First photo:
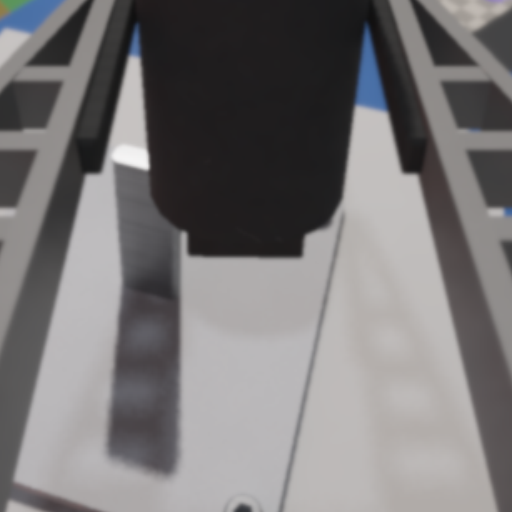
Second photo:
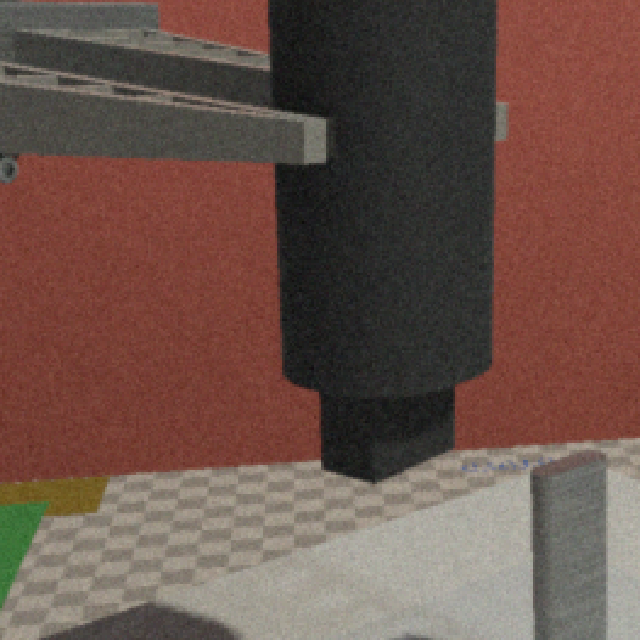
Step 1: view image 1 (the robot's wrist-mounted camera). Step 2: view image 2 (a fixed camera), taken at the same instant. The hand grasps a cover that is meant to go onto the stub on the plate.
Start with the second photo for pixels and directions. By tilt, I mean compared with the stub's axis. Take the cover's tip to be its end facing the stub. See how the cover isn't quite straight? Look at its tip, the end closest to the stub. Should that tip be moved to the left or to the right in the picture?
Right
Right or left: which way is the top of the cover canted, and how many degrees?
Right, 3 degrees
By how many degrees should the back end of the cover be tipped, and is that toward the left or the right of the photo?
3°, toward the left.
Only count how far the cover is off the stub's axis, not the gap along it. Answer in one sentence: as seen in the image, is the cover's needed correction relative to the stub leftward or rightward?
Its needed correction is rightward.
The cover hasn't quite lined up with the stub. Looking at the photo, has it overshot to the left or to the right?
It has overshot to the left.
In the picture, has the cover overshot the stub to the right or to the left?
It has overshot to the left.
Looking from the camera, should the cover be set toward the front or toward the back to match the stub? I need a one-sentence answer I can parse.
It should be set toward the back.
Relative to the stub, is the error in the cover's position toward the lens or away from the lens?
Toward the lens
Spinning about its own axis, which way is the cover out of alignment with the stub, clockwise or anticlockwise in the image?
It's out anticlockwise.
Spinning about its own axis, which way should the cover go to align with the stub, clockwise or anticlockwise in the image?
It should go clockwise.
